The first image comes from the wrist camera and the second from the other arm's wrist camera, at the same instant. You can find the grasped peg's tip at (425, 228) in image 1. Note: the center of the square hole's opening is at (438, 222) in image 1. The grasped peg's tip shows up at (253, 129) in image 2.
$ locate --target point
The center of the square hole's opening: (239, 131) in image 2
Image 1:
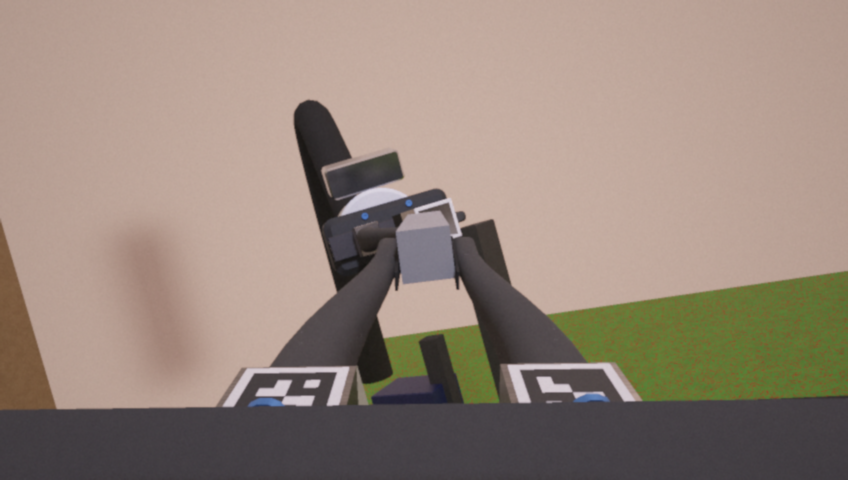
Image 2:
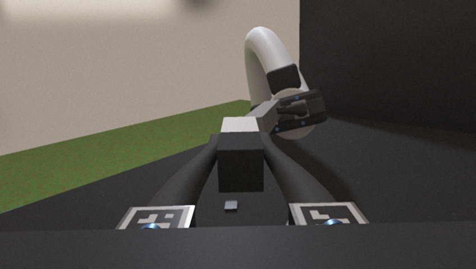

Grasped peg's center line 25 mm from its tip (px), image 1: (425, 233)
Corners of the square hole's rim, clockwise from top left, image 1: (417, 211), (448, 201), (458, 233), (427, 243)
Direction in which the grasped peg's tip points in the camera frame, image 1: [0.00, -0.10, 1.00]
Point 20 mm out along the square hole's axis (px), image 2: (239, 124)
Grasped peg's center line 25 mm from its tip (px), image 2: (259, 122)
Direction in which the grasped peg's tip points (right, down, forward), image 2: [-0.25, 0.23, -0.94]
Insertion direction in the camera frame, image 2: [0.00, 0.27, -0.96]
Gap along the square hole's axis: 8 mm
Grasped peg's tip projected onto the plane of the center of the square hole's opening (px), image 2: (253, 132)
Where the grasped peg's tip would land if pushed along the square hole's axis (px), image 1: (422, 229)
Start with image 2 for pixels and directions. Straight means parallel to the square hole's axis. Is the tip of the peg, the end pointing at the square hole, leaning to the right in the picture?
No
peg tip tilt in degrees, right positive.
-14
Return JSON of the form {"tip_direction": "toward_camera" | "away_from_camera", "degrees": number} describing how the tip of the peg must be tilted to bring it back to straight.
{"tip_direction": "away_from_camera", "degrees": 3}
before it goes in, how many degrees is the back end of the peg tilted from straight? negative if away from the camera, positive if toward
-3°
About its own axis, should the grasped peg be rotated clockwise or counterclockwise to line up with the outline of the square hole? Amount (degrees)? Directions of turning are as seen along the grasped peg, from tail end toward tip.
9° counterclockwise
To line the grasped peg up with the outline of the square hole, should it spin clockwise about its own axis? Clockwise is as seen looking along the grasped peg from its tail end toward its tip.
No
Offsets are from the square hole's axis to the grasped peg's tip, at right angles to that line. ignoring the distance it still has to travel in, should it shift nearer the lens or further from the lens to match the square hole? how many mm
nearer the lens, 2 mm
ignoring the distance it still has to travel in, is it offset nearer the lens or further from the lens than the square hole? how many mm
further from the lens, 2 mm
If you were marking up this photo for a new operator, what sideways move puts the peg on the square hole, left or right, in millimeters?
Left, 9 mm
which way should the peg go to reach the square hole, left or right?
left
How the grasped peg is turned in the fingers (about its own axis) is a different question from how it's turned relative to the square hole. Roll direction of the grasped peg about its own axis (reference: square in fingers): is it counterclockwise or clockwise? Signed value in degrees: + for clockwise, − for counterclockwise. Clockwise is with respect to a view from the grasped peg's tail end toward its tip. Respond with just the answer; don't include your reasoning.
-6
